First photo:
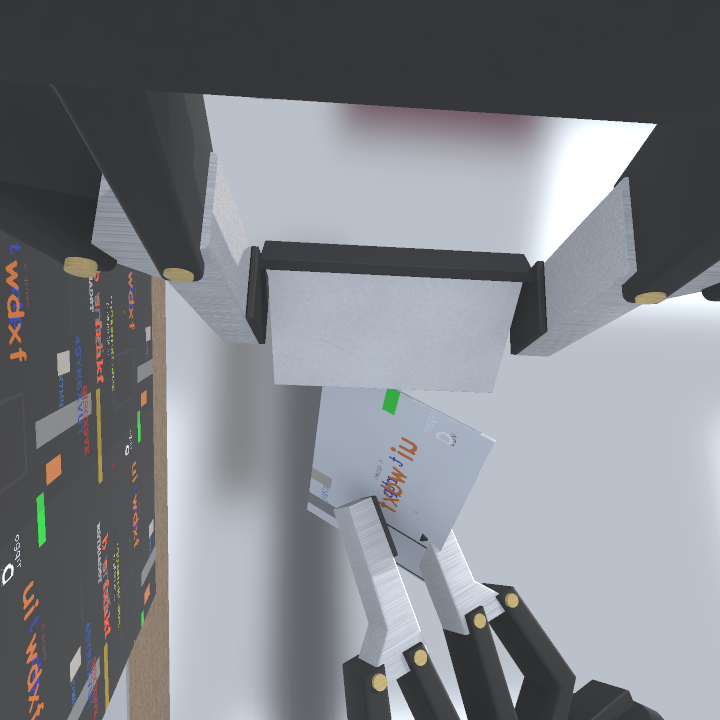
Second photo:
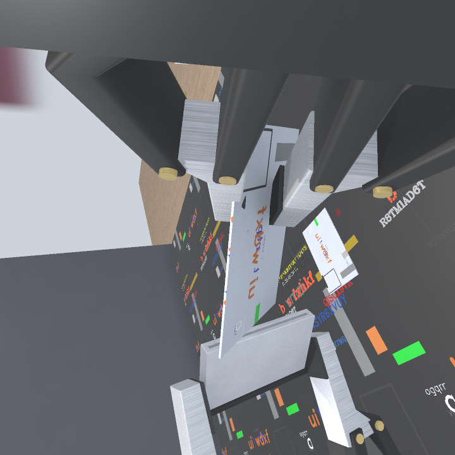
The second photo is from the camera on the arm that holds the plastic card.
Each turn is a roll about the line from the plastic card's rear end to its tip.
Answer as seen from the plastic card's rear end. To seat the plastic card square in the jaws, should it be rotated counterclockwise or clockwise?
counterclockwise

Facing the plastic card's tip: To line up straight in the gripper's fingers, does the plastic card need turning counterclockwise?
no

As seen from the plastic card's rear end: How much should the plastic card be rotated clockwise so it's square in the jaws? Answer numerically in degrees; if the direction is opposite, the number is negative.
-29.6

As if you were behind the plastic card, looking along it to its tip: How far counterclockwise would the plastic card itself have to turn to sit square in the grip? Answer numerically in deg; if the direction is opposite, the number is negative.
29.6
